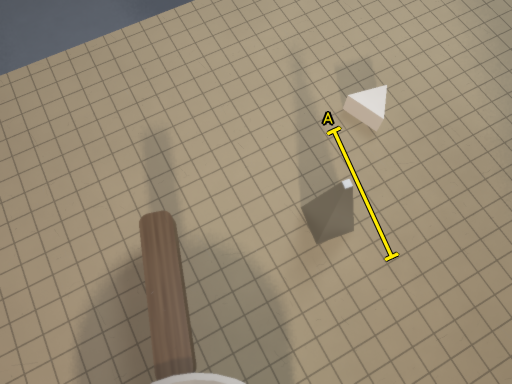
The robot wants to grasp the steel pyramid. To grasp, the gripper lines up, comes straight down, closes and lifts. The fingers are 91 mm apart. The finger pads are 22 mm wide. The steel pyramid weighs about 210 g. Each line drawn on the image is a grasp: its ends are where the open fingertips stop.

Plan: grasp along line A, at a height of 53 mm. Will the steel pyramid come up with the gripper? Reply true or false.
true
